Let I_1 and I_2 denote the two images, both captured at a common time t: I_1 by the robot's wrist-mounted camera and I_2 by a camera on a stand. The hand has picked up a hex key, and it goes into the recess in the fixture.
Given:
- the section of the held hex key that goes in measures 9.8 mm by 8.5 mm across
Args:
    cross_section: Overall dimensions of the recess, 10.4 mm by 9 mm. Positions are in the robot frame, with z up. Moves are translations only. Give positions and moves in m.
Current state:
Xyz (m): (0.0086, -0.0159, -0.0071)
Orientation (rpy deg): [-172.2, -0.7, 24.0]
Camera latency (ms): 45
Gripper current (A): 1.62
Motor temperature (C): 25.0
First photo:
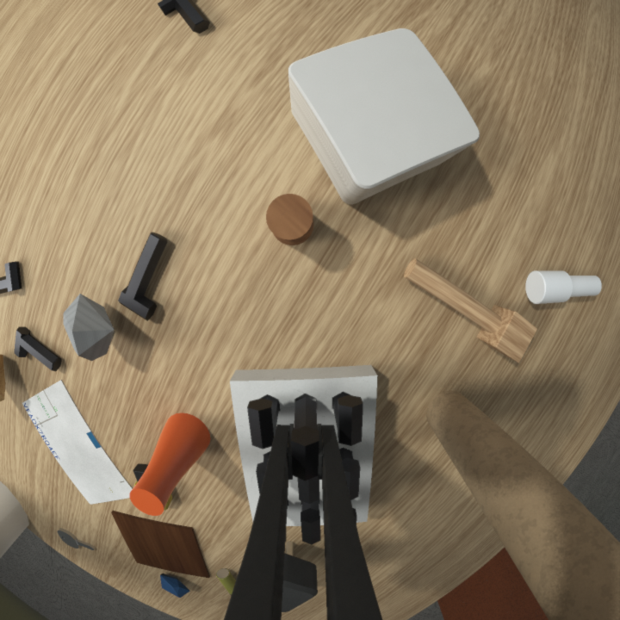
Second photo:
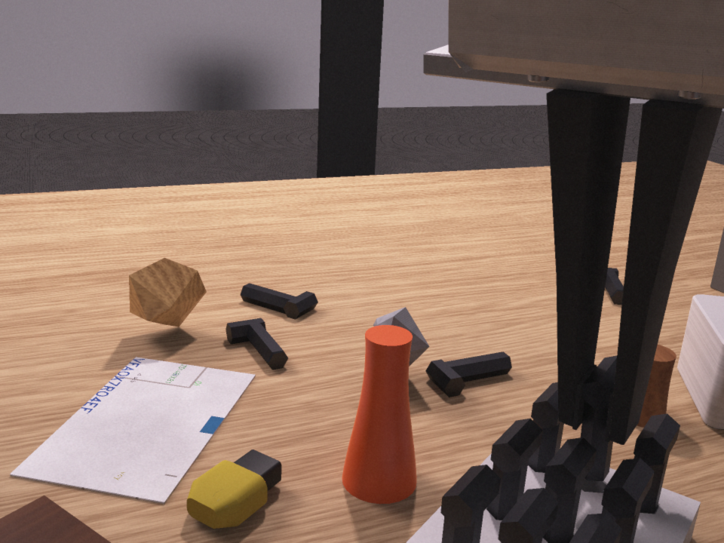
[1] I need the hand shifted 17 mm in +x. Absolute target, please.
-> (0.0256, -0.0159, -0.0071)
